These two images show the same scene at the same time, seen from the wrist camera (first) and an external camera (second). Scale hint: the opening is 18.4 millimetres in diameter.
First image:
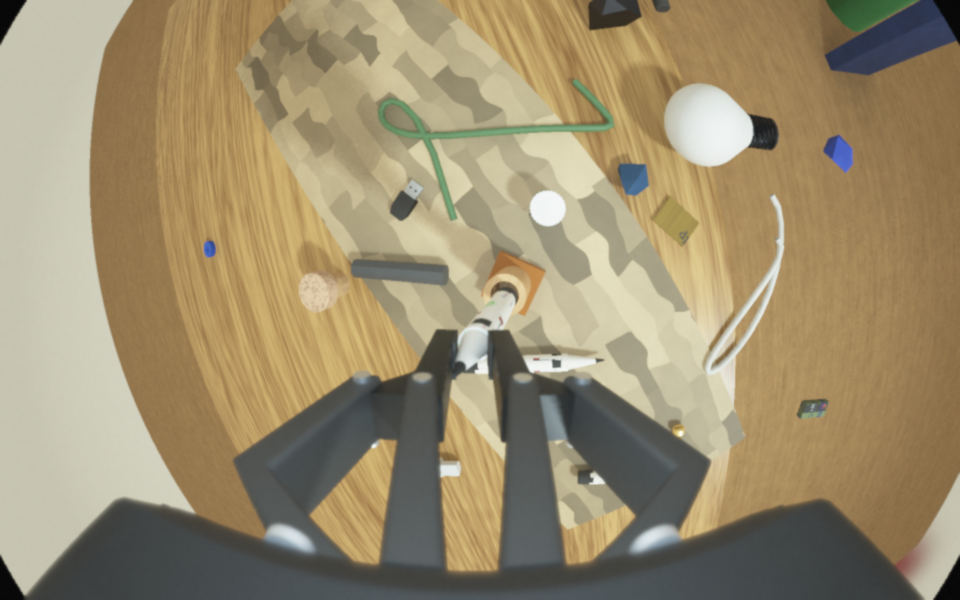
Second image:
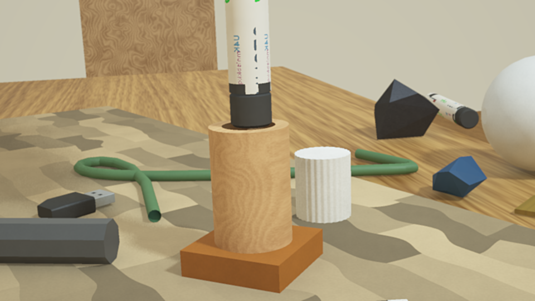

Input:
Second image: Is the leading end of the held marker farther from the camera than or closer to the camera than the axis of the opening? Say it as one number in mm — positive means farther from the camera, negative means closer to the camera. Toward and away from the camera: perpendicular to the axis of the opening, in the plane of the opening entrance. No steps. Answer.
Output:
-1
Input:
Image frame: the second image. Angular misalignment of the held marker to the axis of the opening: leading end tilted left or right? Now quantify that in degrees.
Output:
Left, 0.1°
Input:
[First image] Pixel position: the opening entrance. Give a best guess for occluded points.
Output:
x=504, y=295
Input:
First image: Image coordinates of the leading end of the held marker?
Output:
x=506, y=297
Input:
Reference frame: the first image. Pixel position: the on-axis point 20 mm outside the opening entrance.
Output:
x=499, y=302
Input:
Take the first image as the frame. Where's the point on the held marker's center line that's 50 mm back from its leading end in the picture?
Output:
x=492, y=319
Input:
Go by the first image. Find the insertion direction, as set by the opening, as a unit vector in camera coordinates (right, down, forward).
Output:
[0.22, -0.22, 0.95]
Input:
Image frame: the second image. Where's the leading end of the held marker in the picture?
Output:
x=251, y=125
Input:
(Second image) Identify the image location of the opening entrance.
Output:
x=248, y=125
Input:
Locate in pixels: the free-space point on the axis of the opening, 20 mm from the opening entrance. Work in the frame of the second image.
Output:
x=245, y=65
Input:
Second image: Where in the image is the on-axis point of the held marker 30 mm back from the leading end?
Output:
x=247, y=34
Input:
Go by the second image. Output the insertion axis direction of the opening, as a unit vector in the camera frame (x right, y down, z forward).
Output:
[0.04, 0.97, 0.22]
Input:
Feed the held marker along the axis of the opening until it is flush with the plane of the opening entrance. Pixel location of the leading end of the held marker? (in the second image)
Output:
x=251, y=125
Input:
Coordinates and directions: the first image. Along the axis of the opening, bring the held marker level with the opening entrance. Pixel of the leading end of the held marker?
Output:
x=506, y=297
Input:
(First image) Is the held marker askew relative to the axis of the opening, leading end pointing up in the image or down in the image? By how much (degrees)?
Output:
0.0°
